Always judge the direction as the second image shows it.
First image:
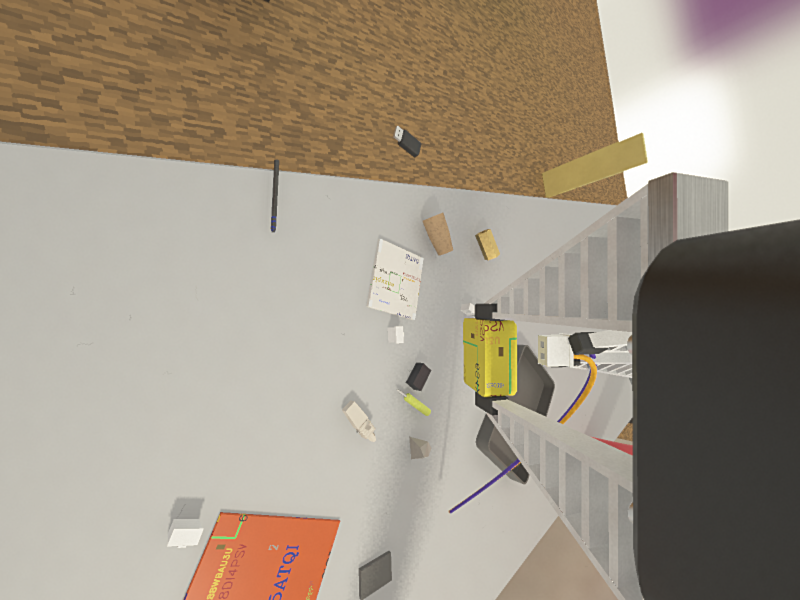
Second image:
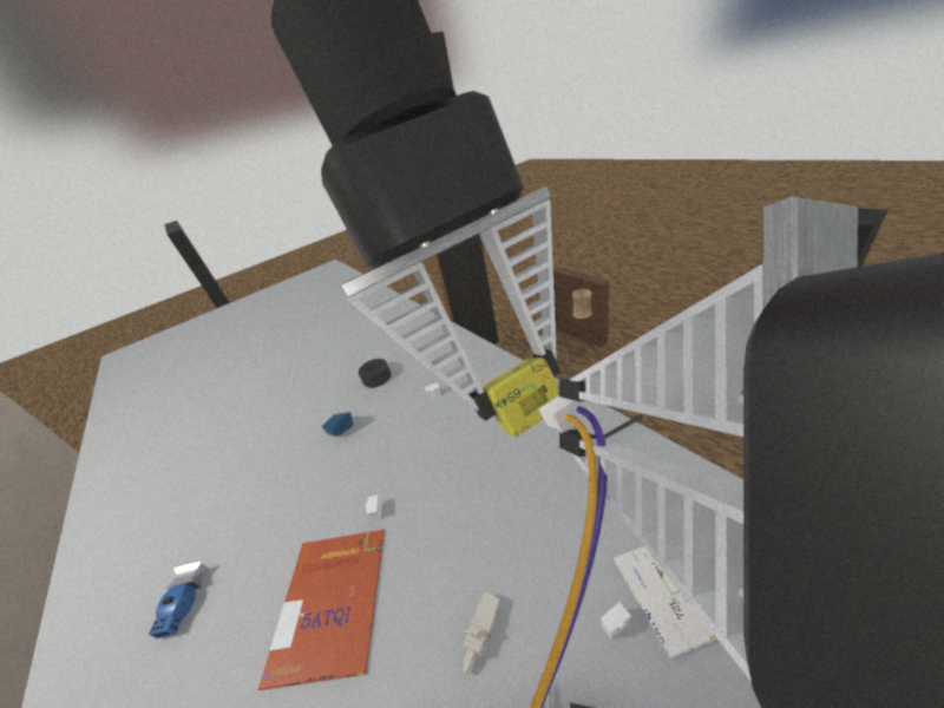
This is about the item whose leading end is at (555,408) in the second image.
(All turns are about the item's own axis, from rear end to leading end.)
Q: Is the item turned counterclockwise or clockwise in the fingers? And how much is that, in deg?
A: 29 deg counterclockwise
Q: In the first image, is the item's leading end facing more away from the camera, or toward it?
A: toward
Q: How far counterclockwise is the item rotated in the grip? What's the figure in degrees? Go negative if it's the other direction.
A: 29
